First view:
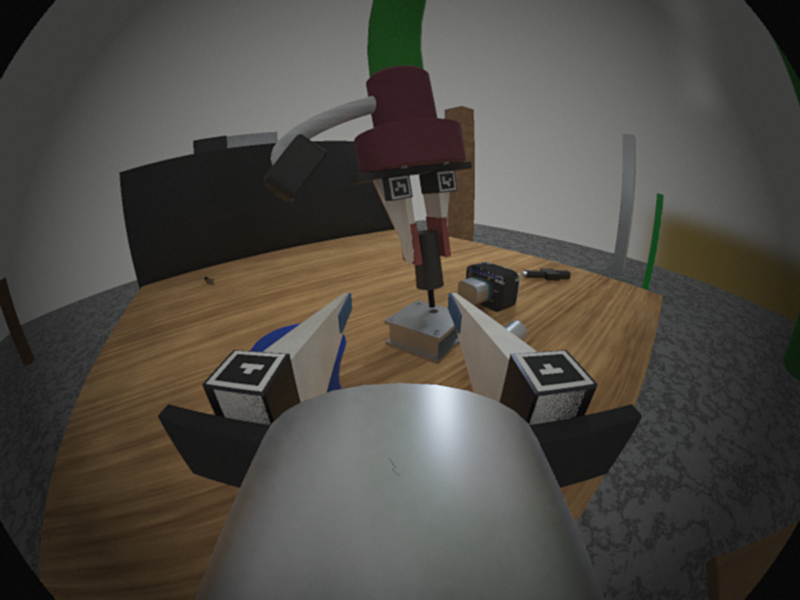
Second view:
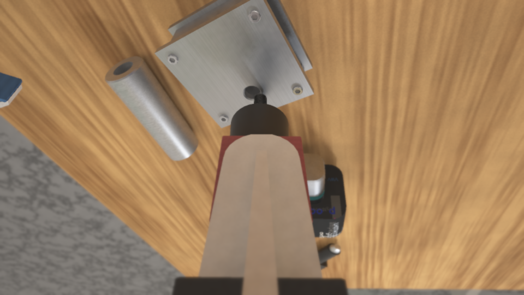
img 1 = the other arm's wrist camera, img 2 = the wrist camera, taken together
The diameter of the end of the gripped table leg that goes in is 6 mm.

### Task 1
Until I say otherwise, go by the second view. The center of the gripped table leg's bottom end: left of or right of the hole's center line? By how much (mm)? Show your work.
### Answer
Tip at (260, 98), hole at (252, 93)
Gap along the axis ≈ 2.4 mm
Pushed straight in, it lands at (260, 95)
Its miss has a component of 8.8 px right
Scale that way ≈ 2.18 px/mm
Offset = 8.8 / 2.18 = 4.0 mm
Answer: Right, 4.0 mm
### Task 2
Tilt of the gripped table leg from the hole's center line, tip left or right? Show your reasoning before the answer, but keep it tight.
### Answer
Tip at (260, 98)
20 mm back along its center line: (259, 127)
If it were straight, that would be at (256, 130)
The difference has a component of 2.5 px right
At about 2.44 px/mm, that's 2.5 / 2.44 = 1.0 mm
Its back end leans asin(1.0 / 20) = 3° that way, so its tip points left
Answer: Left
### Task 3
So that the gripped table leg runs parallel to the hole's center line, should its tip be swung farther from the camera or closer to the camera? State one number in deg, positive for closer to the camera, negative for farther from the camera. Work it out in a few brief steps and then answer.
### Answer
Tip at (260, 98)
20 mm back along its center line: (259, 127)
If it were straight, that would be at (256, 130)
The difference has a component of 3.2 px closer to the camera
At about 1.71 px/mm, that's 3.2 / 1.71 = 1.9 mm
Its back end leans asin(1.9 / 20) = 5° that way, so its tip points farther from the camera
Answer: 5
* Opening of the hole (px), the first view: (433, 311)
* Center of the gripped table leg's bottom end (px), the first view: (432, 306)
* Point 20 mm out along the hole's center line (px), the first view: (433, 289)
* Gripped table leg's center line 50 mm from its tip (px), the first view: (426, 250)
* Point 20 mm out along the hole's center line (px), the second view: (247, 124)
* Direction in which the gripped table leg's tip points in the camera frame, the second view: [0.01, -0.69, 0.72]
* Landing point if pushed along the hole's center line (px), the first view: (432, 309)
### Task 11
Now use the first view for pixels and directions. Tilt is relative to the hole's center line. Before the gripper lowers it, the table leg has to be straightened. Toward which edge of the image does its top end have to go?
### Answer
Right
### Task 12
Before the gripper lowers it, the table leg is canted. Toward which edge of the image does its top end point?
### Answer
Left
